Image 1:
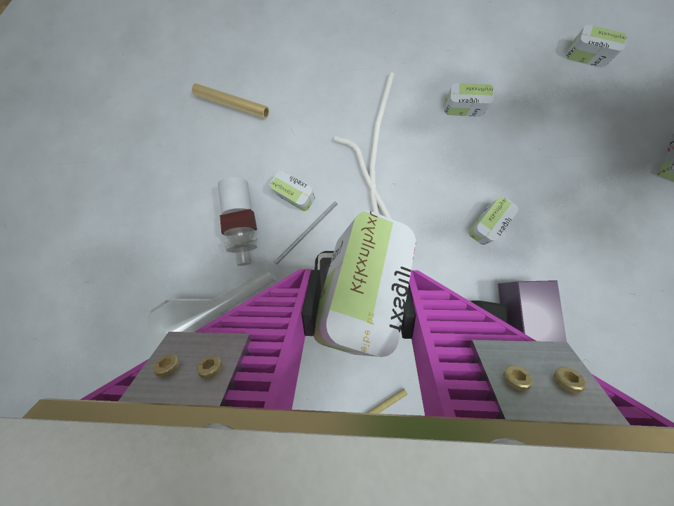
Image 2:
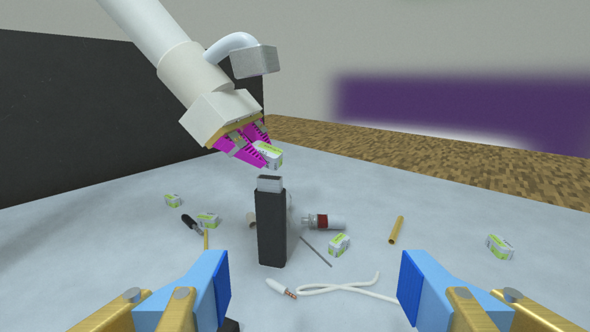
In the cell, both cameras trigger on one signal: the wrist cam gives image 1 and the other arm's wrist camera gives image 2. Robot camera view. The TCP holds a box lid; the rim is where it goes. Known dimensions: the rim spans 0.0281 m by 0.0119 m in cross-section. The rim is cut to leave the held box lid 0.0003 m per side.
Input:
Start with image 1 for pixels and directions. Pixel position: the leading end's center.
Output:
(352, 291)
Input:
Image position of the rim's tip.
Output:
(333, 291)
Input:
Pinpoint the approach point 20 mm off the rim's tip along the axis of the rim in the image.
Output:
(327, 289)
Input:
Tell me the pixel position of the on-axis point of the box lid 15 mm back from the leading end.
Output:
(372, 280)
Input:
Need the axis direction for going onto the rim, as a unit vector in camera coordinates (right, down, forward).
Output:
[0.07, 0.16, 0.98]
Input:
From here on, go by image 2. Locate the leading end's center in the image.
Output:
(266, 161)
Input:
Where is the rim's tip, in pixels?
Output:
(269, 177)
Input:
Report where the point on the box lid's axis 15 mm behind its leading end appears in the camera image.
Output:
(266, 150)
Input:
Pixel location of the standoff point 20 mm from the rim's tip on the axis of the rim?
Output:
(269, 160)
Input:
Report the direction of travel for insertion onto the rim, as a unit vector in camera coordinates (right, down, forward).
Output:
[-0.01, 0.93, 0.36]
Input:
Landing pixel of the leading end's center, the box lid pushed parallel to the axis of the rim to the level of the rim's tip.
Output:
(267, 179)
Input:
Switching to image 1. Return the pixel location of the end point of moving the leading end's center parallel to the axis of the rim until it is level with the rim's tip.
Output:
(353, 292)
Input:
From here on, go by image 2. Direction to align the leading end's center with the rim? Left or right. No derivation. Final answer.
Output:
Right
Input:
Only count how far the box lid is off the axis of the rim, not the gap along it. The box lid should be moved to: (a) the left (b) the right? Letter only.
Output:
b
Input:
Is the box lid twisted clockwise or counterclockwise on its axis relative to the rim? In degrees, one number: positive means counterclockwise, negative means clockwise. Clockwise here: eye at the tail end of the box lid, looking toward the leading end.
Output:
-15.5
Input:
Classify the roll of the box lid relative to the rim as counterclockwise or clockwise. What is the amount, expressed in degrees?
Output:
Clockwise, 15.5 degrees
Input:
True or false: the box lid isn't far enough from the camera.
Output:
True
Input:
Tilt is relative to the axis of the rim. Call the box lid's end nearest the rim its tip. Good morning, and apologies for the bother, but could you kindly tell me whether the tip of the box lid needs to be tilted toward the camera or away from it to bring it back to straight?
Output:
Toward
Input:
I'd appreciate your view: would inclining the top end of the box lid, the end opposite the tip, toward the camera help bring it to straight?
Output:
No
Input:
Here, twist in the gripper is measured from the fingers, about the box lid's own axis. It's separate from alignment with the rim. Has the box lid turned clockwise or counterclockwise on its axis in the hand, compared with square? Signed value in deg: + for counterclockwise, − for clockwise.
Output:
-13.9
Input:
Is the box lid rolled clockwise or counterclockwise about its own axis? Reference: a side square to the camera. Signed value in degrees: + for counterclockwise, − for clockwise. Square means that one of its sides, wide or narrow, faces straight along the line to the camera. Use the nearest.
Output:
-34.2
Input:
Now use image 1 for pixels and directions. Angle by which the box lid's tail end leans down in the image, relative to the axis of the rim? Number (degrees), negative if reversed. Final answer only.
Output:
-8.7
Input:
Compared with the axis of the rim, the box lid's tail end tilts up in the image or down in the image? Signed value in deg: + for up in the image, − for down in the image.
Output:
+8.7
